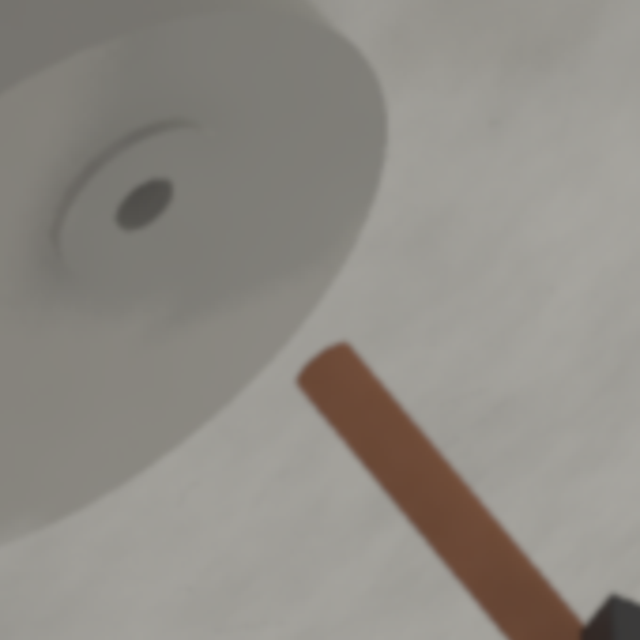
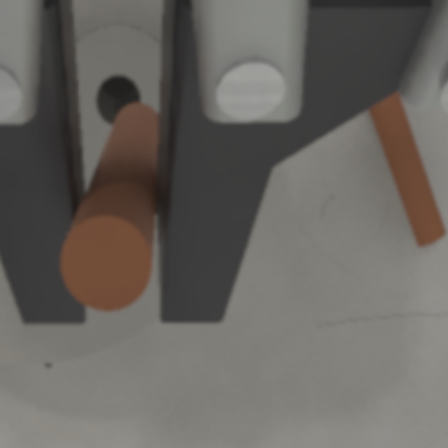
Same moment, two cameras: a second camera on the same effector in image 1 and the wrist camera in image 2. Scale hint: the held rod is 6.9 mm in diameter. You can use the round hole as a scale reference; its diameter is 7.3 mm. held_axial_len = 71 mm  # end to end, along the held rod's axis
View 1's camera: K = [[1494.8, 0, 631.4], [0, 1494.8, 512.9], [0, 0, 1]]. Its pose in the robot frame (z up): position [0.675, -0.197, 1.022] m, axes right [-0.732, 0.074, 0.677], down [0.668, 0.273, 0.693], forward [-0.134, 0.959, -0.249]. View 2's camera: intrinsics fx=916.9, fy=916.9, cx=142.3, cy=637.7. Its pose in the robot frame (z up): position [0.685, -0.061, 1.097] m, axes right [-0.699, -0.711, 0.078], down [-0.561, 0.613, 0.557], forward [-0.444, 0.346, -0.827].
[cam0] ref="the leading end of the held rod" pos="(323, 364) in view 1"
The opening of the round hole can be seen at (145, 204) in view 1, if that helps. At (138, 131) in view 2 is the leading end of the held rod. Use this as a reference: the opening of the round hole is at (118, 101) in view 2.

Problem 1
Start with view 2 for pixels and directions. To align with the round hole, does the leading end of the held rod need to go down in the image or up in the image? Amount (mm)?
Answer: 0.4 mm up
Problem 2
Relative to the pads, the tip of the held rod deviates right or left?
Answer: right
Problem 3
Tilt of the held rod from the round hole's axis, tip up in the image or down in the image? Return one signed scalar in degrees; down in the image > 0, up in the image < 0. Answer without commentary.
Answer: 1
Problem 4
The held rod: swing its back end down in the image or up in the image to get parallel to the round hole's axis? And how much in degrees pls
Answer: 1° down
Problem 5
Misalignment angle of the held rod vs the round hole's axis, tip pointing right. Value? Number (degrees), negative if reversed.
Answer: 3
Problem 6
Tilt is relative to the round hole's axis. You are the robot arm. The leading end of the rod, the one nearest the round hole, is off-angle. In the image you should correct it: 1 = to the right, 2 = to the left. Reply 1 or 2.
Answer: 2
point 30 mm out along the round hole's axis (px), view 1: (330, 404)
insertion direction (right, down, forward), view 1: [-0.68, -0.71, 0.17]
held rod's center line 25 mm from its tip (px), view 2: (131, 161)
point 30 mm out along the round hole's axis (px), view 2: (118, 131)
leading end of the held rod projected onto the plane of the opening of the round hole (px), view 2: (135, 104)
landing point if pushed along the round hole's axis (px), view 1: (155, 185)
